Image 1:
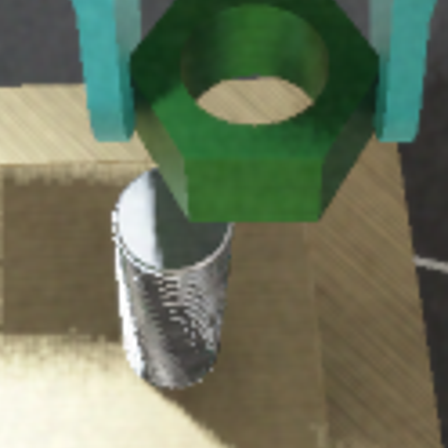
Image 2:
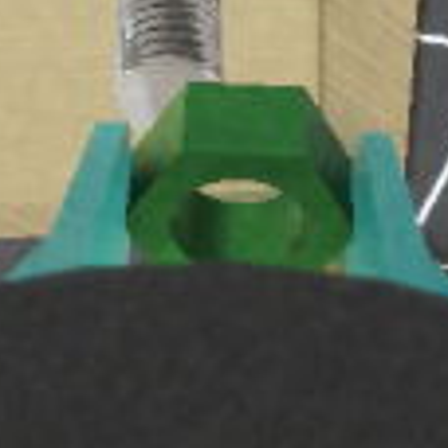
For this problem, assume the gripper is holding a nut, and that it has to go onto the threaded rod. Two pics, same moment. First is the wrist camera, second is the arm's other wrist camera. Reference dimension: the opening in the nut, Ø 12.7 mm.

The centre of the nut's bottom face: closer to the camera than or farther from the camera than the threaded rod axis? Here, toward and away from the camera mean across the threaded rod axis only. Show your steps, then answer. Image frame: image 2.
Image 2: leading end at (242, 157), threaded rod at (169, 100)
Image 1: leading end at (255, 131), threaded rod at (173, 216)
Let g be the gap along the axis, d the offset away from image 2's camera, and s the offset to the right in image 2
s ≈ 7.3 mm
In image 2 it looks 5.6 mm out along the axis: 0.72 g + 0.7 d - 0.03 s = 5.6
In image 1 it looks 7.6 mm out along the axis: 0.41 g - 0.91 d - 0.01 s = 7.6
Solving: g = 11.3 mm, d = -3.3 mm
Answer: closer
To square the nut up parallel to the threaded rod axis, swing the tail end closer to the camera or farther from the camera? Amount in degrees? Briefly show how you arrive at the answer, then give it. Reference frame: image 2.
Leading end at (242, 157)
10 mm back along its center line: (239, 228)
If it were straight, that would be at (246, 236)
The difference has a component of 7.3 px closer to the camera
At about 6.57 px/mm, that's 7.3 / 6.57 = 1.1 mm
Its tail end leans asin(1.1 / 10) = 6° that way, so its leading end points farther from the camera
Answer: 6 degrees farther
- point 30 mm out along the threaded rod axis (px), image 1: (175, 53)
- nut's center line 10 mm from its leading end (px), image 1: (254, 64)
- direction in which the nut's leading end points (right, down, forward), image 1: [0.00, 0.63, 0.78]
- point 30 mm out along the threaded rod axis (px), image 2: (168, 334)
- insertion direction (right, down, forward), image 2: [-0.04, -0.75, 0.66]
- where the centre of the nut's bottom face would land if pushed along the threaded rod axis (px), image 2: (238, 76)
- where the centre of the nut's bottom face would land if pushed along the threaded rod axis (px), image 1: (248, 185)
